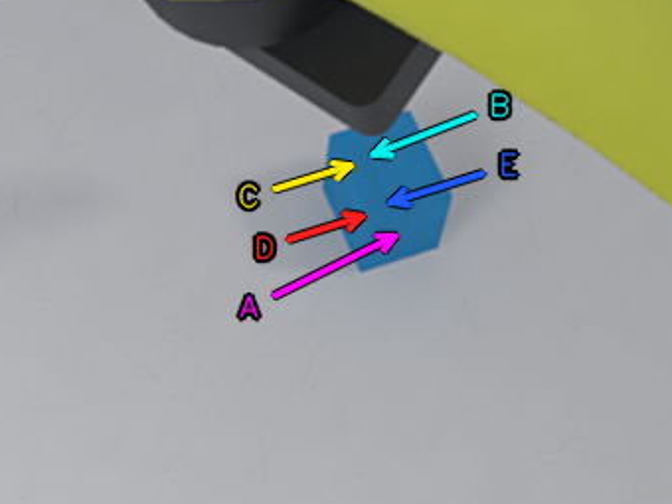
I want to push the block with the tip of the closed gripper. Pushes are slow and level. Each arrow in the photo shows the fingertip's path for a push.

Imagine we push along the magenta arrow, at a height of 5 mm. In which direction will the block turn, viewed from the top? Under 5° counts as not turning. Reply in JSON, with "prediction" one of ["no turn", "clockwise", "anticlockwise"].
{"prediction": "anticlockwise"}
